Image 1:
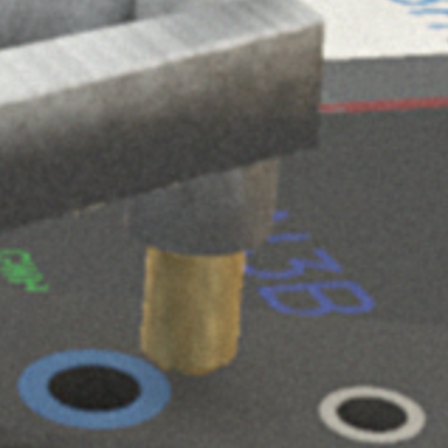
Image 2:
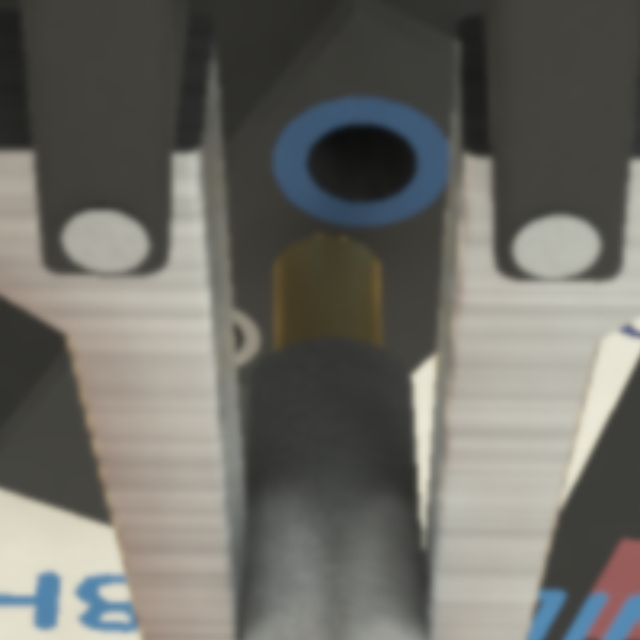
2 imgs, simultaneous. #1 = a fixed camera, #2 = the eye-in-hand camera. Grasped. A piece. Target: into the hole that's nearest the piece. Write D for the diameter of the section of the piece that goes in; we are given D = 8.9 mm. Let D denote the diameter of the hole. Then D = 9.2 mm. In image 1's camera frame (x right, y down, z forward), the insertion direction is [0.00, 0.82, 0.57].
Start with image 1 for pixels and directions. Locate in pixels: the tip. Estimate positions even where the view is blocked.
(187, 359)

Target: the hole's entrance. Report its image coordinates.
(94, 388)

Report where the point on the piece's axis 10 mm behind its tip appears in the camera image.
(195, 264)

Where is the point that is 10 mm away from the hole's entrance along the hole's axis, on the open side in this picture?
(99, 296)

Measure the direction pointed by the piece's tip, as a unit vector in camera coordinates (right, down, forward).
[0.00, 0.85, 0.53]

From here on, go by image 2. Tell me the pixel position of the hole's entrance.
(362, 164)

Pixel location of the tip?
(326, 259)

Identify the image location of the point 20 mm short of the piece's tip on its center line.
(331, 452)

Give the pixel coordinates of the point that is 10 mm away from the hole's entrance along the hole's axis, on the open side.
(360, 255)

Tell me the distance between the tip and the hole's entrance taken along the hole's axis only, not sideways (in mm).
3.0

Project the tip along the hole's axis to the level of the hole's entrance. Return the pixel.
(327, 234)

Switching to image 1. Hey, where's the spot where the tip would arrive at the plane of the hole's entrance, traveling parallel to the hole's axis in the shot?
(185, 386)

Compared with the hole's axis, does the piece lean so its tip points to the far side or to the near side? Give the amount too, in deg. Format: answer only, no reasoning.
2 degrees to the near side

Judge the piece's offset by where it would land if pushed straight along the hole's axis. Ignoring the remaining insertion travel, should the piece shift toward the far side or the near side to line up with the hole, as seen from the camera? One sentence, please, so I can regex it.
It should shift toward the near side.

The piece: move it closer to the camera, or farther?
Closer

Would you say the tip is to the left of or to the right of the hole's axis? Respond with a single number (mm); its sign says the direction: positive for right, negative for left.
8.7

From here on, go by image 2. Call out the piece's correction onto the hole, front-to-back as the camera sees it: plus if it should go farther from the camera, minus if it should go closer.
-8.4 mm

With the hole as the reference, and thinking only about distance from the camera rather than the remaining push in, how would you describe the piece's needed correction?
Closer to the camera
